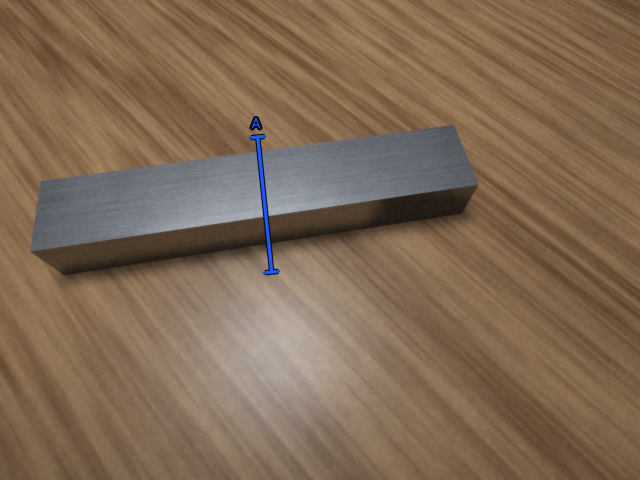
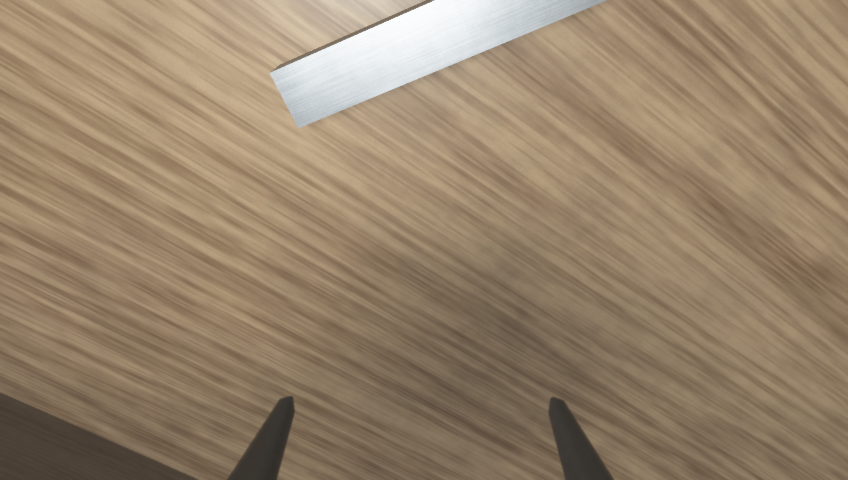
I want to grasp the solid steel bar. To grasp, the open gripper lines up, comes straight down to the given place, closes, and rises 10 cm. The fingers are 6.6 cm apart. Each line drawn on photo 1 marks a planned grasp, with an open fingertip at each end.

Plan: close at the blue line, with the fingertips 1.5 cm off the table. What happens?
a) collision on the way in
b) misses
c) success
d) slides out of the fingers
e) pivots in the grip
c
